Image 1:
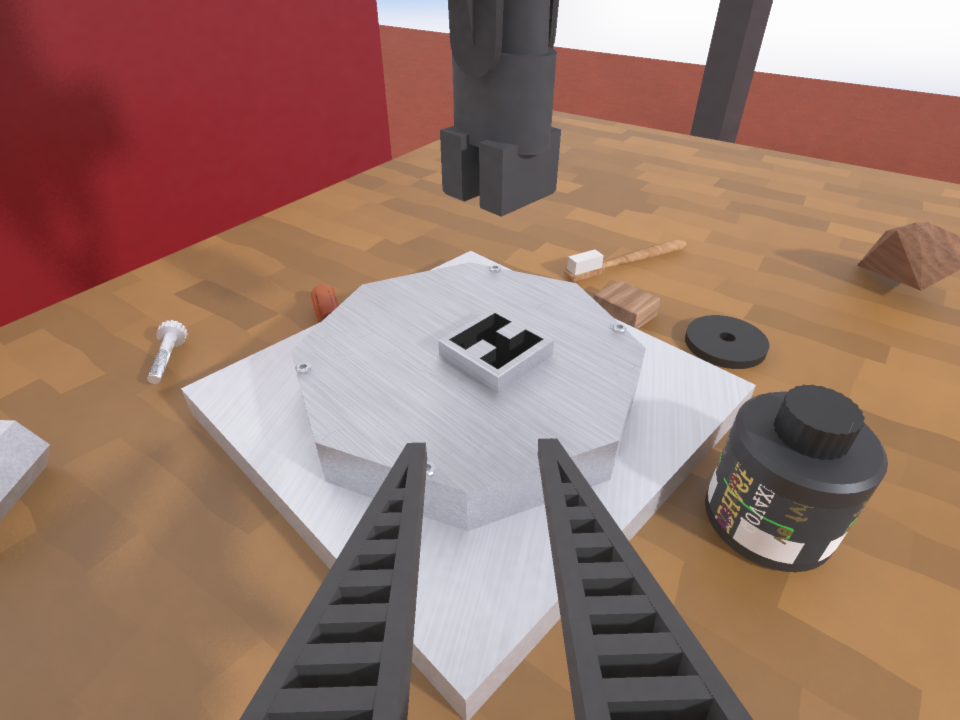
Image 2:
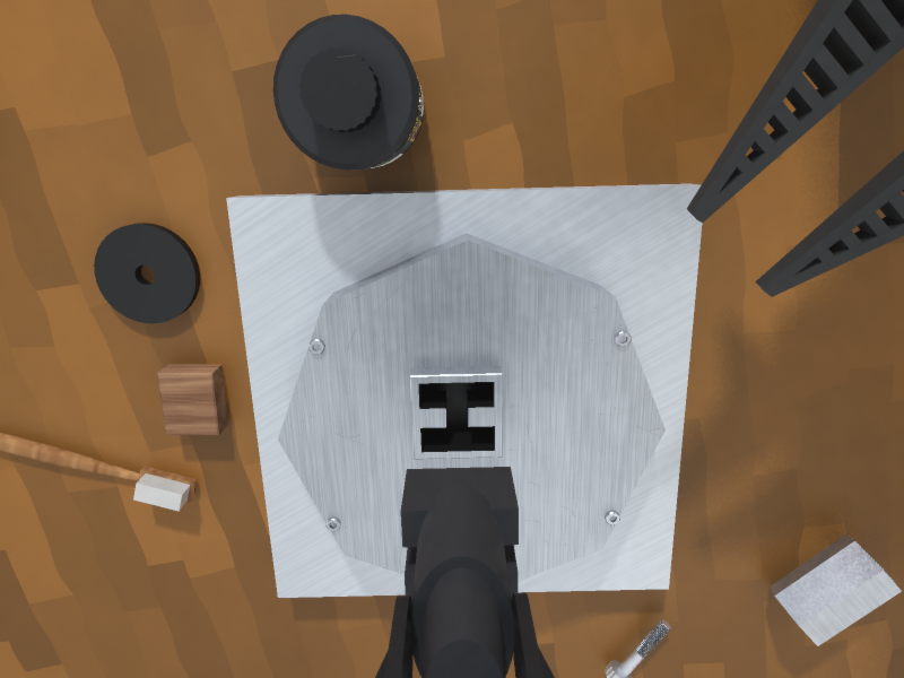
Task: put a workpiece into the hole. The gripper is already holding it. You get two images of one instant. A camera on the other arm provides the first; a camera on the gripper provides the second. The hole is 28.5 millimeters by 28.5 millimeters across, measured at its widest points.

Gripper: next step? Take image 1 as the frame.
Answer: It's lined up and straight, so guide it straight in.
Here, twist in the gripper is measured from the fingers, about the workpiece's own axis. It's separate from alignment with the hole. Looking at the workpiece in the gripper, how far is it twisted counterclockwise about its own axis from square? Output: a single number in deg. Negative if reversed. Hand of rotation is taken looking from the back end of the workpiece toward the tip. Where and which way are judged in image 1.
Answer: 0
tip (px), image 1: (499, 193)
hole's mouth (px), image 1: (496, 339)
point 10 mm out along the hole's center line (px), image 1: (496, 319)
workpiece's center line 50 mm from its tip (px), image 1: (502, 31)
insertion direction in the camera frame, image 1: [0.00, 0.78, 0.62]
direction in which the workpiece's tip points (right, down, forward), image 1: [0.00, 0.78, 0.62]
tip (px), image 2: (459, 510)
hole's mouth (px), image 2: (457, 417)
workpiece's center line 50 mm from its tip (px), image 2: (463, 649)
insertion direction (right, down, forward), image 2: [0.00, -0.28, 0.96]
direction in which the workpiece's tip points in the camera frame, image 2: [0.00, -0.28, 0.96]
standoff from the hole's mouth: 63.6 mm
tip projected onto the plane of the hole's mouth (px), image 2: (457, 417)
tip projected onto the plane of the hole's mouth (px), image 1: (496, 339)
